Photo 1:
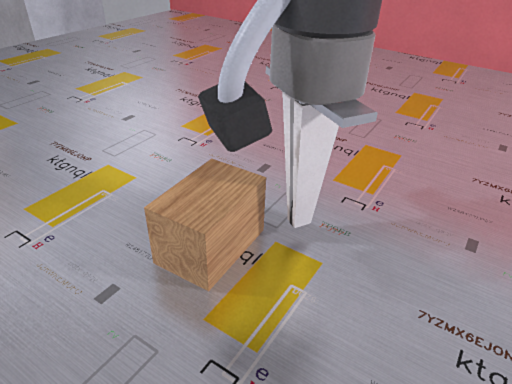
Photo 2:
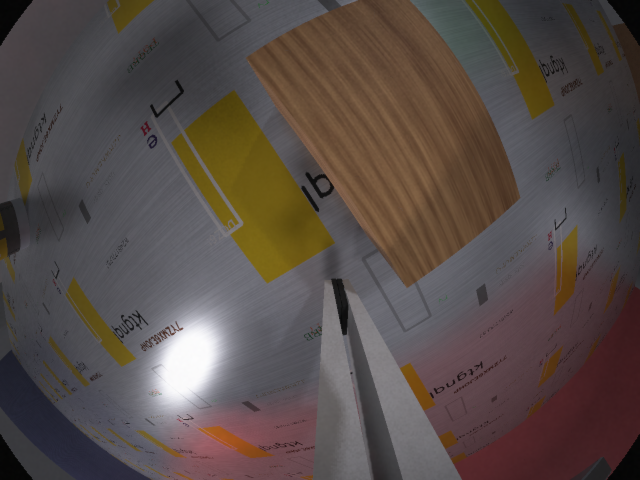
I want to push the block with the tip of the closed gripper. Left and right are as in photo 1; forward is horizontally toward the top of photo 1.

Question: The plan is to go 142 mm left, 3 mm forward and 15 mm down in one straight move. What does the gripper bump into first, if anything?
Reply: The block
